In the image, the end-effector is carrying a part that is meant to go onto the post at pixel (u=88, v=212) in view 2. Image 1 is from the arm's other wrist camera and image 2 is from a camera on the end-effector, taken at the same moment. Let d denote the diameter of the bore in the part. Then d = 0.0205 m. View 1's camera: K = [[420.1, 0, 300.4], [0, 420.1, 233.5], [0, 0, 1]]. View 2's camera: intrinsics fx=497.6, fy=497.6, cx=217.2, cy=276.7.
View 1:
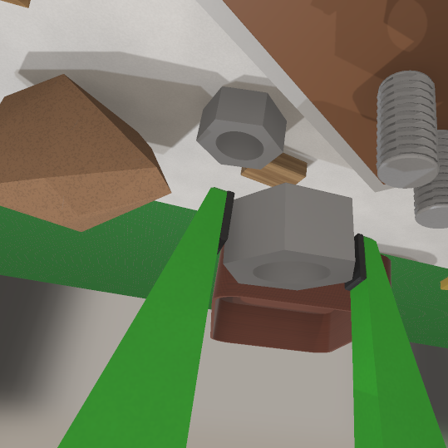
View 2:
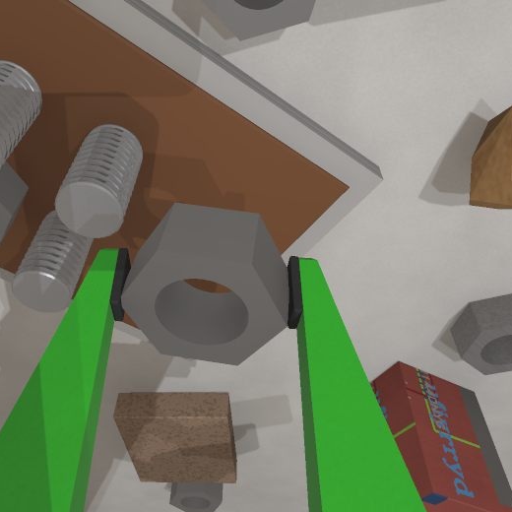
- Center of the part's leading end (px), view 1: (292,213)
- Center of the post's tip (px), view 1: (407,174)
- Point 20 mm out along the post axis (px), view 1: (408,230)
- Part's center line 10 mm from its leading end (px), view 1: (292,248)
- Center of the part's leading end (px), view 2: (213,262)
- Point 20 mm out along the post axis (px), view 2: (69,259)
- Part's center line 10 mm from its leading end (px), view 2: (206,291)
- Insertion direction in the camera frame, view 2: [0.05, -0.68, 0.73]
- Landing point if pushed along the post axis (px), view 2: (218,206)
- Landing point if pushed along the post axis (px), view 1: (299,145)
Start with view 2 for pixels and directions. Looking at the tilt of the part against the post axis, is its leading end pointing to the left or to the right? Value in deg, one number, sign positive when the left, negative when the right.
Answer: -5
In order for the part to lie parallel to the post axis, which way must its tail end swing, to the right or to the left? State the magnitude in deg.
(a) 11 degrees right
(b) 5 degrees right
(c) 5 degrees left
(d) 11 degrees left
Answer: b
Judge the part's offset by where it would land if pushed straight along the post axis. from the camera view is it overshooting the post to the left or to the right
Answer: to the right
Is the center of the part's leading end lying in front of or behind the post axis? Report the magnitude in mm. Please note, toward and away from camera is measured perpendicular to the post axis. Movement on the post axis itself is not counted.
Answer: 13.5 mm in front
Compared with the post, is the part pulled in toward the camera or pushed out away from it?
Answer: Pulled in
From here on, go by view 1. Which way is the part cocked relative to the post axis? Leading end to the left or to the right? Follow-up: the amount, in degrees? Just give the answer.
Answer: 4 degrees left
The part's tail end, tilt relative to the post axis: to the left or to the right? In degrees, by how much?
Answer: 4 degrees right
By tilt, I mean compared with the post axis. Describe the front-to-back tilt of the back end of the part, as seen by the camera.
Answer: Leaning away from the camera
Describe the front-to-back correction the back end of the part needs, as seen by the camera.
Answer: Leaning toward the camera
